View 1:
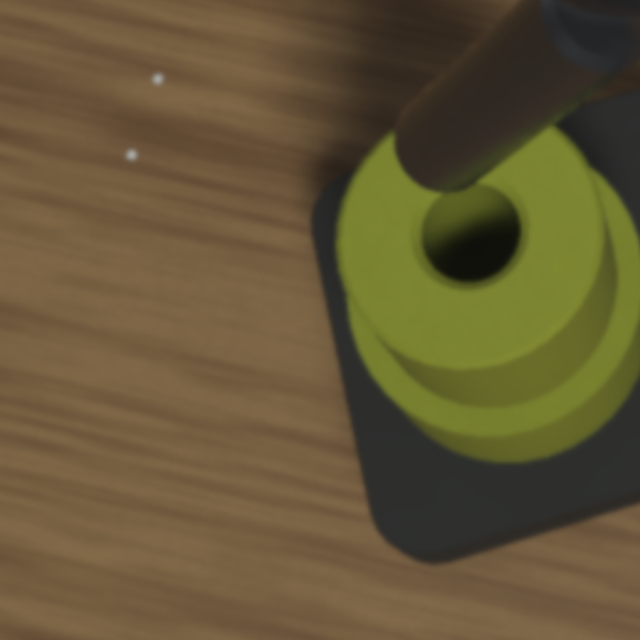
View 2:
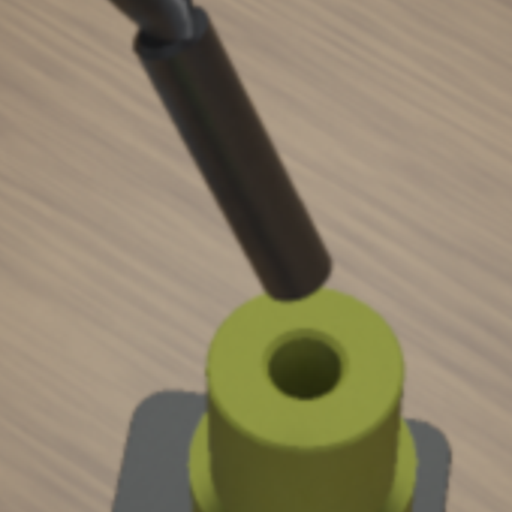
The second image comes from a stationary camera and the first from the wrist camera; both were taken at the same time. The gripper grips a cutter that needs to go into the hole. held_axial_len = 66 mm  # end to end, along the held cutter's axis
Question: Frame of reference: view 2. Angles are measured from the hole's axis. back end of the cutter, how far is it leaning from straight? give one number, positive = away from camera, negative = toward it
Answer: +10°
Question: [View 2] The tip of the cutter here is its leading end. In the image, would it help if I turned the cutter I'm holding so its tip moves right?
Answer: No
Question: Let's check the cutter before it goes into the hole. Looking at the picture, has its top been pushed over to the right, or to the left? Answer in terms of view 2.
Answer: Left
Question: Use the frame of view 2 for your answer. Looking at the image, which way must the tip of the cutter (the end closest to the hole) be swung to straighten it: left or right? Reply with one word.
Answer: left
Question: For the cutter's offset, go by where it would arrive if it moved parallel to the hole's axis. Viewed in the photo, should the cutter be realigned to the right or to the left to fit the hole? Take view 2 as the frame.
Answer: Right
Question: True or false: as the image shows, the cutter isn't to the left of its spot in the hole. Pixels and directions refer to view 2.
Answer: False
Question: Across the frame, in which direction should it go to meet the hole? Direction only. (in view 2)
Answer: right
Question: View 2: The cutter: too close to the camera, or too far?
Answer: Too close
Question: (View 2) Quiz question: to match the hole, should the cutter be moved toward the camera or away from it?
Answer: Away from it
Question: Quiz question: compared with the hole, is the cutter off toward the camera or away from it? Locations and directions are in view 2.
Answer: Toward it
